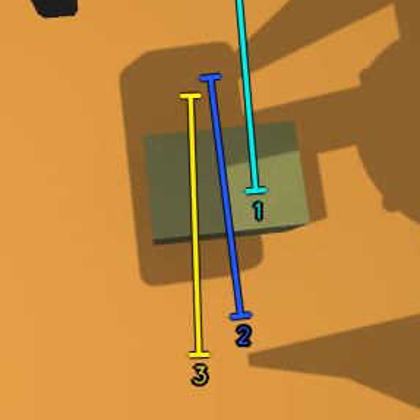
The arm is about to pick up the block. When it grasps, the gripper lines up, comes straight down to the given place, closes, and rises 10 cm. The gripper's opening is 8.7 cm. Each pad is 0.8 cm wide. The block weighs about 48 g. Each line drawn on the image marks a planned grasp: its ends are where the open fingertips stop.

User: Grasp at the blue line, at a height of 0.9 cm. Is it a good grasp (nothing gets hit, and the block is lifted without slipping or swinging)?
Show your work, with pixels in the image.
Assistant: Open fingertips: (210, 77) and (240, 315)
Way in: clear.
The fingers overlap it by 2.3 cm from their tips.
Width at the pads: 3.3 cm
Once gripped, the pads press on it head-on.
Weight: about 48 g
Center of mass: (219, 187), 0.3 cm horizontally from the middle of where it's gripped
The pads can hold that.
Answer: Yes.
